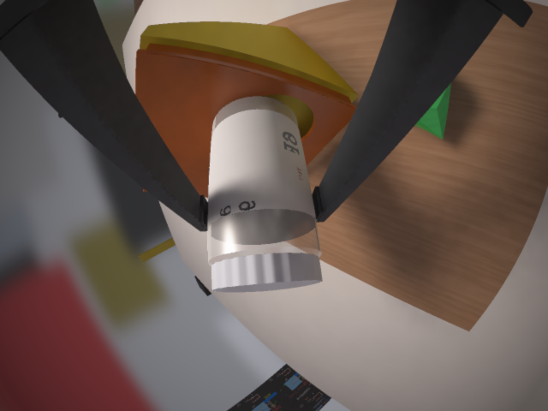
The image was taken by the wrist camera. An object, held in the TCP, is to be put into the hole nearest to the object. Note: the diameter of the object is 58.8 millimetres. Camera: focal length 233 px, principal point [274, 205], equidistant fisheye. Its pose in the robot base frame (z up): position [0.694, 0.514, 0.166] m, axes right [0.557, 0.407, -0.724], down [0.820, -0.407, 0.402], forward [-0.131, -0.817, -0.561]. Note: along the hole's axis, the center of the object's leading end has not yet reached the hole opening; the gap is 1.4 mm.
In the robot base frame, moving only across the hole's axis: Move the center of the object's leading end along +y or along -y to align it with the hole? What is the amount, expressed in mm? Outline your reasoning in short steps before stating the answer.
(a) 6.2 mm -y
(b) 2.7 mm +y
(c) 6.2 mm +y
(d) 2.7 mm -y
Move right ≈ 13.0 mm, along [0.47, 0.44, -0.76]
Move farther from the camera ≈ 3.4 mm, along [0.23, -0.90, -0.37]
y: 13.0 × 0.44 + 3.4 × -0.9 = 2.7 mm
Final answer: b
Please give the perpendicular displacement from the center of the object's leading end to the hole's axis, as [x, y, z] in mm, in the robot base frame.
[6.9, 2.7, -11.2]
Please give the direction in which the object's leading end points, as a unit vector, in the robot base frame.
[-0.85, 0.00, -0.52]
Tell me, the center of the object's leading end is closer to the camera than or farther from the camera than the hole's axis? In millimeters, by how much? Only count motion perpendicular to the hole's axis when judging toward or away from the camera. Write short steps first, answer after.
Leading end at [254, 126], hole at [273, 126]
Gap along the axis ≈ 1.4 mm
Pushed straight in, it lands at [254, 125]
Its miss has a component of 3.2 px closer to the camera
Scale that way ≈ 0.96 px/mm
Offset = 3.2 / 0.96 = 3.3 mm
Final answer: 3.3 mm closer
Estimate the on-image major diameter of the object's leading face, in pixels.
78
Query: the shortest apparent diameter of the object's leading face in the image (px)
53
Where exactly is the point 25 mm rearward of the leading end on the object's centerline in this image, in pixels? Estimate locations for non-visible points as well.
[256, 154]
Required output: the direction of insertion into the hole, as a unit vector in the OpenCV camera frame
[-0.09, -0.91, 0.41]
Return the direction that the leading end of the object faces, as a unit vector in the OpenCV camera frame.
[-0.09, -0.91, 0.41]
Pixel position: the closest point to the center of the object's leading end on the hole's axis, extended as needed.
[273, 128]
